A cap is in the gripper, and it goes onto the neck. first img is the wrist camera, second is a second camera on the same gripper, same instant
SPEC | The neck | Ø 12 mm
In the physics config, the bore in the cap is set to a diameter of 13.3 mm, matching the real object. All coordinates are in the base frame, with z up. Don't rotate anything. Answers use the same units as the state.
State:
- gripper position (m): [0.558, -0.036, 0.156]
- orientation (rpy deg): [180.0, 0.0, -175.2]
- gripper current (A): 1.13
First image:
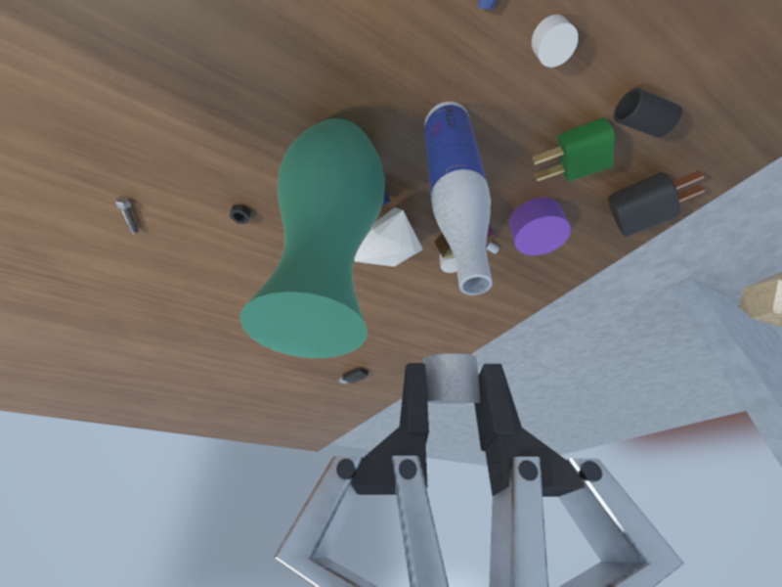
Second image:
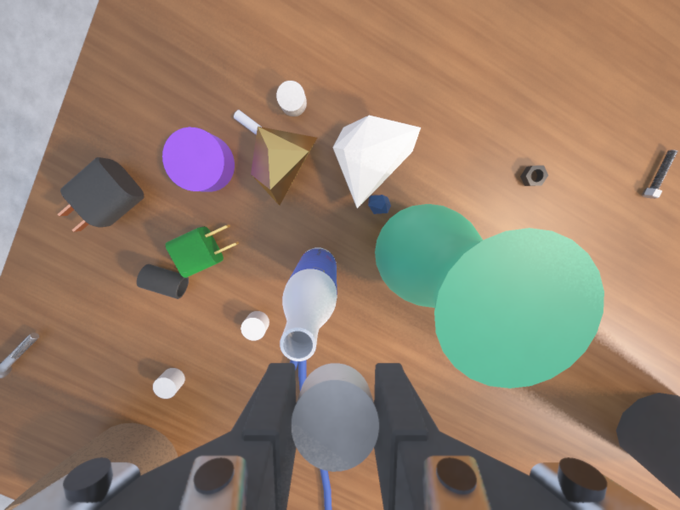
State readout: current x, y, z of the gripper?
[0.558, -0.036, 0.156]

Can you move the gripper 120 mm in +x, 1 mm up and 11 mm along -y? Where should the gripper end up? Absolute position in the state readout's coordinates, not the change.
[0.678, -0.047, 0.157]

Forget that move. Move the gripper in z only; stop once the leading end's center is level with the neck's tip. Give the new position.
[0.558, -0.036, 0.127]
